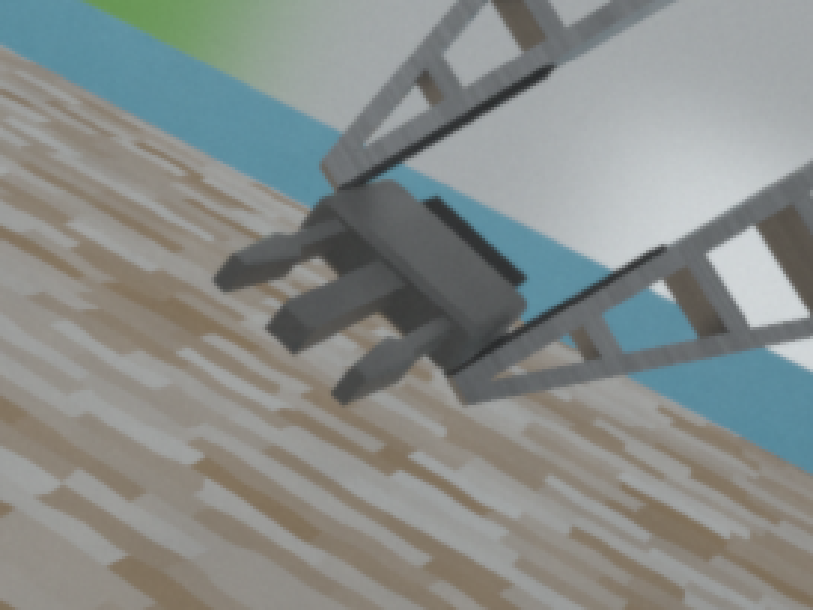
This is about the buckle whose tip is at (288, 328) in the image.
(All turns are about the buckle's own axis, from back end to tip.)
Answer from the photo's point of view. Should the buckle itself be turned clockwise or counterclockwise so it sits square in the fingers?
clockwise
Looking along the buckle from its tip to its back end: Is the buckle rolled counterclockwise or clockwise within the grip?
counterclockwise
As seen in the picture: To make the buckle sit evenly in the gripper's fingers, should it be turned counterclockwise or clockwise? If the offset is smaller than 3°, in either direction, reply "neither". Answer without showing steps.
clockwise
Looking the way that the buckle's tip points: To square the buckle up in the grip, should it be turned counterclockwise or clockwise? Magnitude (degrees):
counterclockwise, 18°
